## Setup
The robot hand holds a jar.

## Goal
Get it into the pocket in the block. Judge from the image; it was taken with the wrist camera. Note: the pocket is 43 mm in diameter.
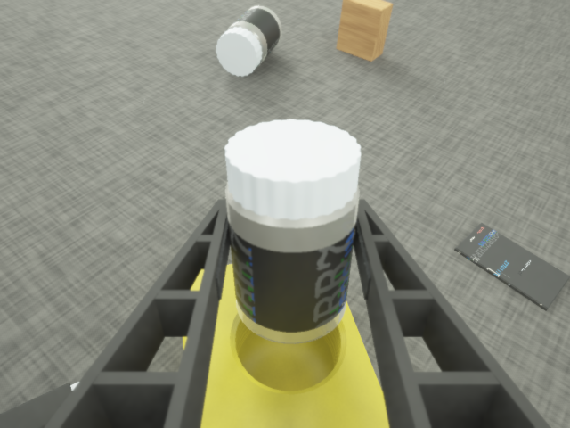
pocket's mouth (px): (288, 335)
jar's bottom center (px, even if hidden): (290, 302)
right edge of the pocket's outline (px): (341, 341)
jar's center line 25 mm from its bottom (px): (291, 252)
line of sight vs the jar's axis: 42°
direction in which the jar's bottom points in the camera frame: [0.00, 0.81, 0.58]
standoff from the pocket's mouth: 15.9 mm
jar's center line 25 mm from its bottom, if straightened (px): (295, 261)
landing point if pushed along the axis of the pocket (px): (288, 323)
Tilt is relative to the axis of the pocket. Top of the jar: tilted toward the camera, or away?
Away
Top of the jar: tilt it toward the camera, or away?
Toward
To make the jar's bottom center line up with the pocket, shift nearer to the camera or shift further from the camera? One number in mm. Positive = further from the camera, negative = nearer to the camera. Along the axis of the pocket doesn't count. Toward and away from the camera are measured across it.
-5.3
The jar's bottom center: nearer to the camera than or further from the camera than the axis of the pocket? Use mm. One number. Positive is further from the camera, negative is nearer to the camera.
5.3
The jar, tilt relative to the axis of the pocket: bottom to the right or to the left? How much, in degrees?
right, 4°
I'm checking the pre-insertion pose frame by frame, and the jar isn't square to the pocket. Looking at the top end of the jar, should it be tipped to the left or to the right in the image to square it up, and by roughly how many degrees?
To the right, about 4°
